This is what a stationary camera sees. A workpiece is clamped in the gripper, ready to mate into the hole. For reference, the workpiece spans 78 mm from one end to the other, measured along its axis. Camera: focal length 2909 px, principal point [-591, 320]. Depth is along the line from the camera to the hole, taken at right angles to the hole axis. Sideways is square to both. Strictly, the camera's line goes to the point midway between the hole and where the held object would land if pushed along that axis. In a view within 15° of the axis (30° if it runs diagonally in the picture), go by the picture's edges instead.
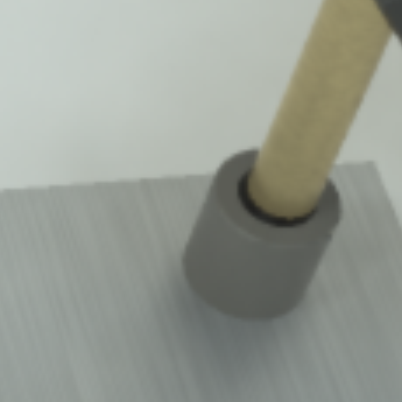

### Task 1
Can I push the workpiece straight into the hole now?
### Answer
Yes. It's lined up and straight, so slide it straight in.
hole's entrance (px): [277, 195]
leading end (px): [282, 190]
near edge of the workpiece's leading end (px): [272, 214]
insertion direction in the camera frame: [-0.03, 0.59, 0.81]
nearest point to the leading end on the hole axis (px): [279, 190]
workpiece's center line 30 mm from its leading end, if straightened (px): [351, 32]
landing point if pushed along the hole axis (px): [280, 195]
